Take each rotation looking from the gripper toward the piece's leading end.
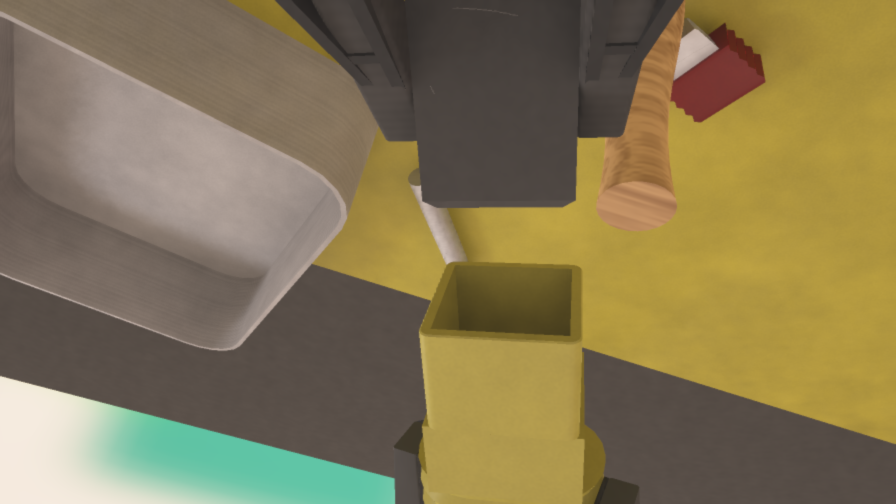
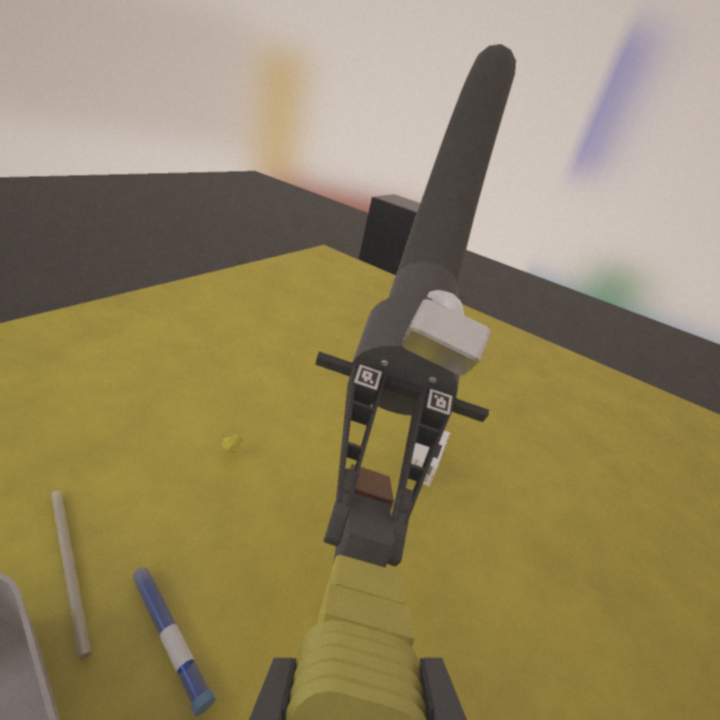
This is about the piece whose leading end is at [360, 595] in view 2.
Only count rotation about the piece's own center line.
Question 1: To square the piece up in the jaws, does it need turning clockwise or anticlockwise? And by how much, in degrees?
anticlockwise, 16°

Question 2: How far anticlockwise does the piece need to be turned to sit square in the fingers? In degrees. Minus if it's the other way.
+16

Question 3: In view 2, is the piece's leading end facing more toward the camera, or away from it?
away
